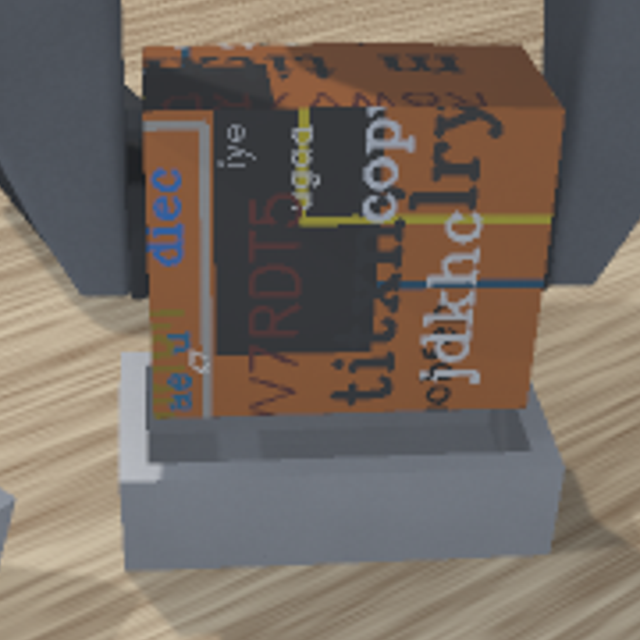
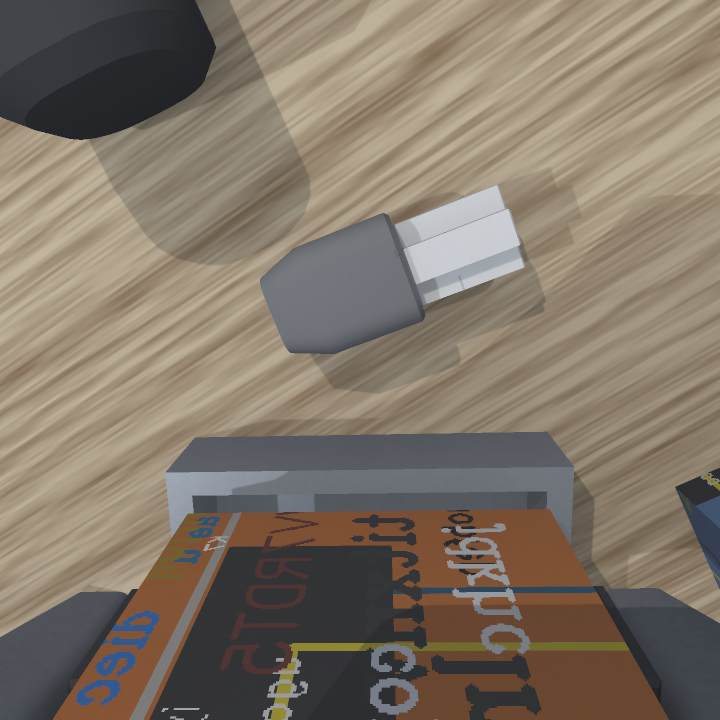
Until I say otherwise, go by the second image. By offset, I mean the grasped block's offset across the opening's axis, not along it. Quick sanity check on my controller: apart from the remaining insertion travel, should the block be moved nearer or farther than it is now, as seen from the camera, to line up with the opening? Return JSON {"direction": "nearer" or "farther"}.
{"direction": "farther"}
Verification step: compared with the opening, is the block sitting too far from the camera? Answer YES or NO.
NO
